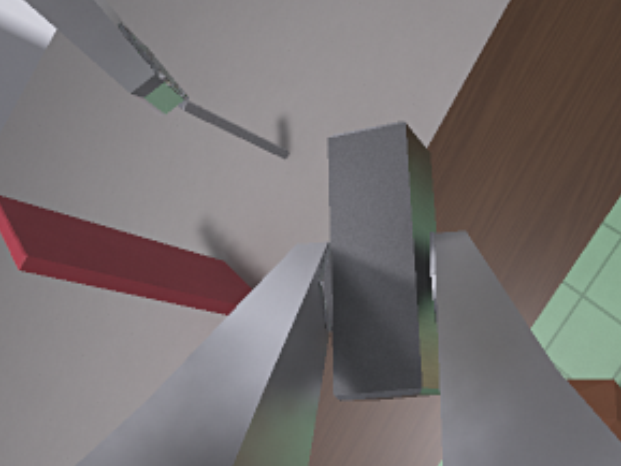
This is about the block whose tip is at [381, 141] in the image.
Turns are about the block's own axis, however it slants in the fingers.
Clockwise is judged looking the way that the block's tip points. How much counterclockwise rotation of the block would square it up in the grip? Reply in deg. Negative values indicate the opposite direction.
-15

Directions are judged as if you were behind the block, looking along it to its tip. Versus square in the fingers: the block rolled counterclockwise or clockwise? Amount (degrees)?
counterclockwise, 15°

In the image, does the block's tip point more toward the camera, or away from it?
away
